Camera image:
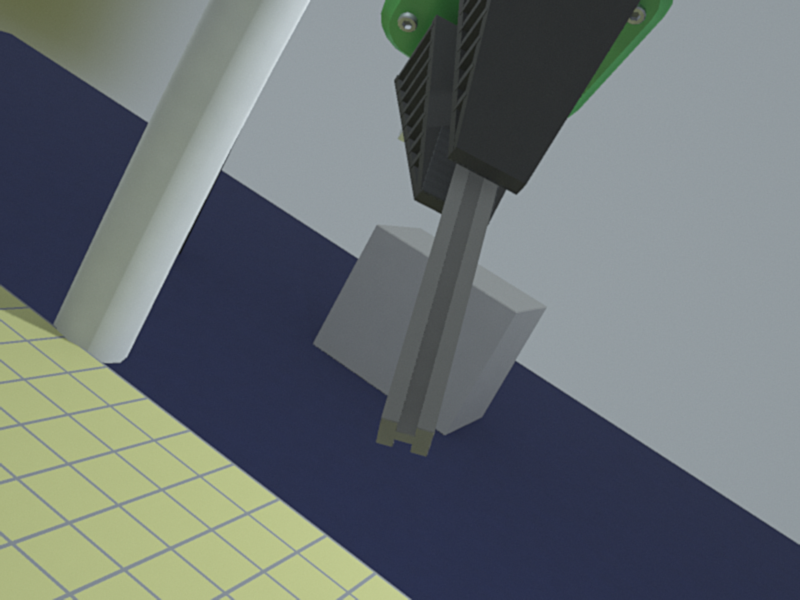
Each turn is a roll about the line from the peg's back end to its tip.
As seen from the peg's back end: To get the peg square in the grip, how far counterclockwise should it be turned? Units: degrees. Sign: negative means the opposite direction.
18
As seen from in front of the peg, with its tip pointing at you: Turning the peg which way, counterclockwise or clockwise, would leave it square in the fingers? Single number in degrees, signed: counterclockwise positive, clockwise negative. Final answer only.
-18
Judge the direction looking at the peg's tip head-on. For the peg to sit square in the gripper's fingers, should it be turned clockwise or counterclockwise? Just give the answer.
clockwise
